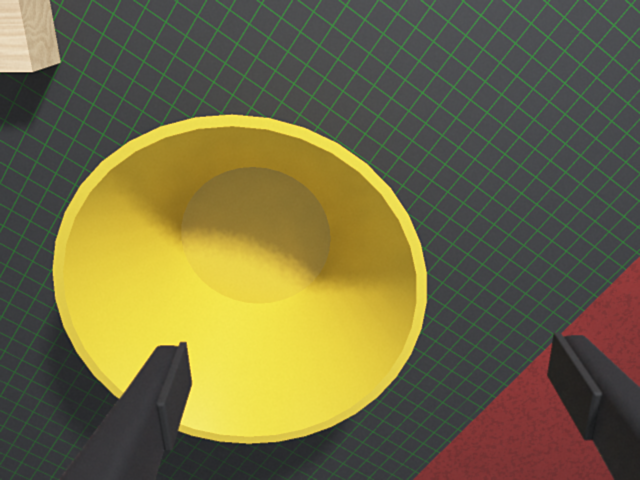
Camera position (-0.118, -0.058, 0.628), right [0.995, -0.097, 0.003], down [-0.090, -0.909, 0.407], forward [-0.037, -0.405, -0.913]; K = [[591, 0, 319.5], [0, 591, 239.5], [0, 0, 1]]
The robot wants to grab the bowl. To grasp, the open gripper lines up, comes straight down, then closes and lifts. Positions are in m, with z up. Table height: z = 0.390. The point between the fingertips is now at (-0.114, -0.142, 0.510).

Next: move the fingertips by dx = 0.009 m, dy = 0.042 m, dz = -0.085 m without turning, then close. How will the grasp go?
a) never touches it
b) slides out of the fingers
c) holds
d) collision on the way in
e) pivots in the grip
d
